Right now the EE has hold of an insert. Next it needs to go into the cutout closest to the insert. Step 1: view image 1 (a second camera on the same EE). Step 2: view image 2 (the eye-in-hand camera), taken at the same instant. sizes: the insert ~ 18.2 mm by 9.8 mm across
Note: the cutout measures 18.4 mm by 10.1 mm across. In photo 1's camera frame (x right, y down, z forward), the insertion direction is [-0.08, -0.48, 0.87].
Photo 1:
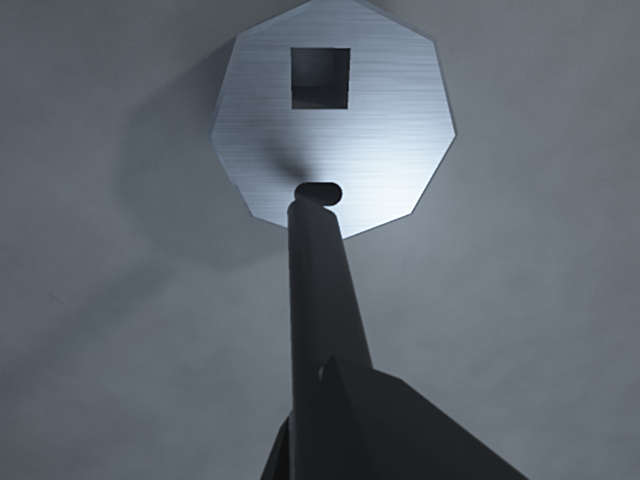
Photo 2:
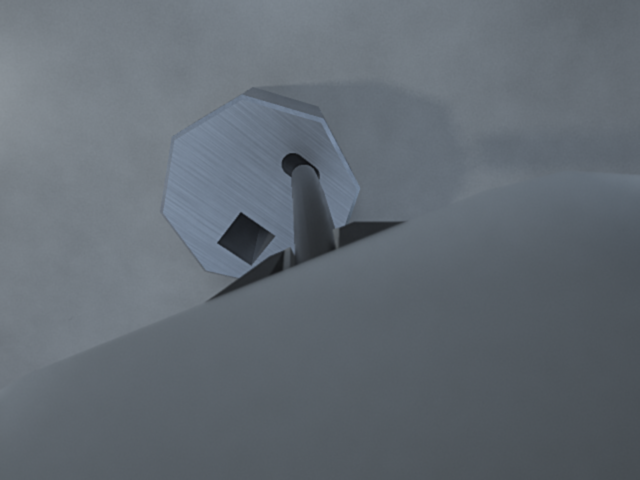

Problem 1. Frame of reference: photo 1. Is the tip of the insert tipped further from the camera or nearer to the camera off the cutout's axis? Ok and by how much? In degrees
nearer, 2.1 deg

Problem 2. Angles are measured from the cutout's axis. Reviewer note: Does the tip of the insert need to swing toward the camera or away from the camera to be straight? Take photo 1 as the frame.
The tip needs to swing 2.1° away from the camera.

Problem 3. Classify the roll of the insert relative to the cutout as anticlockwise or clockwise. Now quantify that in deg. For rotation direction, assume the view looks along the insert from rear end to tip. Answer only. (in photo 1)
clockwise, 28.2 deg

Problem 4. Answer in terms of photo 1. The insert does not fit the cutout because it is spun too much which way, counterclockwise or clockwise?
clockwise

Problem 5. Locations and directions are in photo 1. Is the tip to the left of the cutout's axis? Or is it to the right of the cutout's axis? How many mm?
left, 3 mm

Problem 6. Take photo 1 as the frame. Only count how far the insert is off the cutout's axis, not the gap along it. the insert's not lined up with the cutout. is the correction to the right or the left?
to the right
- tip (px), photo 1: (312, 216)
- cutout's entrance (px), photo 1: (318, 194)
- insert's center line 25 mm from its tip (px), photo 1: (318, 257)
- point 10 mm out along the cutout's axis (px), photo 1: (320, 205)
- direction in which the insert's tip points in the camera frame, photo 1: [-0.08, -0.51, 0.85]
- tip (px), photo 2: (308, 186)
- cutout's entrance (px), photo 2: (300, 170)
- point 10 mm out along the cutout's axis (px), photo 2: (301, 176)
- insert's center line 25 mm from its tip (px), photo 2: (311, 205)
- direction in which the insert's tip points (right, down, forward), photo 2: [-0.07, -0.37, 0.93]
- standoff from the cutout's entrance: 19 mm
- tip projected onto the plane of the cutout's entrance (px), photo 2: (307, 174)
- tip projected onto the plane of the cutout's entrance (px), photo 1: (309, 195)
